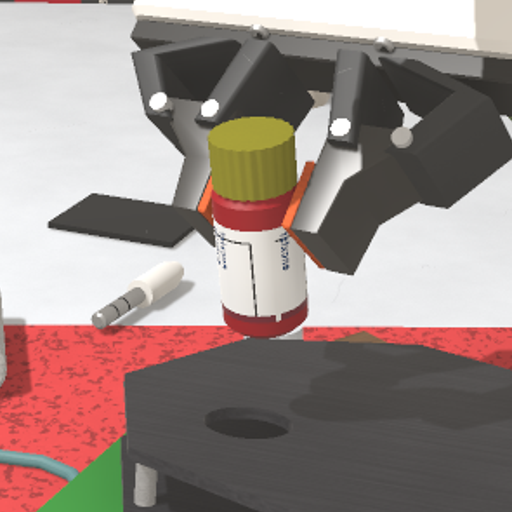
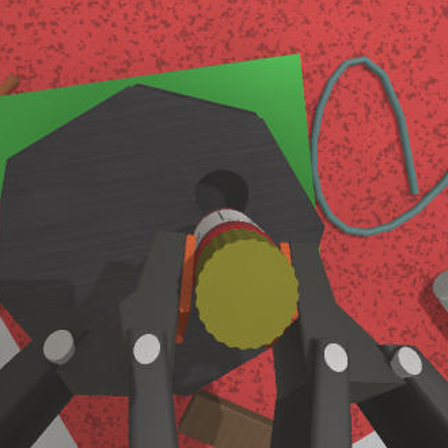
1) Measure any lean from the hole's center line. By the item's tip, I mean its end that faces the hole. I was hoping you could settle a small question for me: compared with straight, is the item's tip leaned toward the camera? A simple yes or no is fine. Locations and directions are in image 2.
No

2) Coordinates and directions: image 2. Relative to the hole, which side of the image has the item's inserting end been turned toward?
Left

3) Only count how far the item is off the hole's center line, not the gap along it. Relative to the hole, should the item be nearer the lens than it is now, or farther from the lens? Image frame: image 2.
Nearer

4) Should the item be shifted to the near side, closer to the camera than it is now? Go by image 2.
Yes

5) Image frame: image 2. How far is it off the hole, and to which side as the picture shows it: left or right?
1.3 mm to the left

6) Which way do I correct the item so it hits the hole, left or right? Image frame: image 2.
right

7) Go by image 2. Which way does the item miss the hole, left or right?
left
